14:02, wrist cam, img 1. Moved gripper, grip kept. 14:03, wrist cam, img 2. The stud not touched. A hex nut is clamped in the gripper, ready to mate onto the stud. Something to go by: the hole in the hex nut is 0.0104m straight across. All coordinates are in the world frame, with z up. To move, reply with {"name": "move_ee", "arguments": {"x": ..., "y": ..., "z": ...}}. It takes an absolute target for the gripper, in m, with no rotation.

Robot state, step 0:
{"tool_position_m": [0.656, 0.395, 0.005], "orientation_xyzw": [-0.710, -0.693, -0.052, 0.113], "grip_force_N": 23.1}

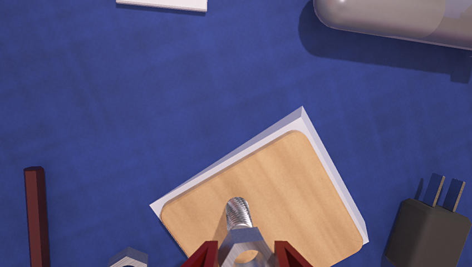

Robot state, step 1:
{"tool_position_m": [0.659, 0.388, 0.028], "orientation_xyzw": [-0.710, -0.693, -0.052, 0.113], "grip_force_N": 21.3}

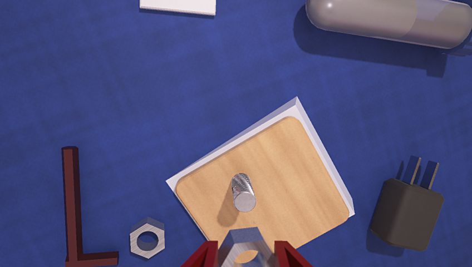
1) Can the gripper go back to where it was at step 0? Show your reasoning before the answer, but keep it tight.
Now at [0.659, 0.388, 0.028]
Move by [-0.003, 0.007, -0.023]
x: 0.659 - 0.003 = 0.656
y: 0.388 + 0.007 = 0.395
z: 0.028 - 0.023 = 0.005
Answer: {"name": "move_ee", "arguments": {"x": 0.656, "y": 0.395, "z": 0.005}}
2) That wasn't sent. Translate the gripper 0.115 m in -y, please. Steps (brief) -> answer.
Now at [0.659, 0.388, 0.028]
Move by [0.000, -0.115, 0.000]
x: 0.659 + 0.000 = 0.659
y: 0.388 - 0.115 = 0.273
z: 0.028 + 0.000 = 0.028
Answer: {"name": "move_ee", "arguments": {"x": 0.659, "y": 0.273, "z": 0.028}}
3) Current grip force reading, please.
21.3 N
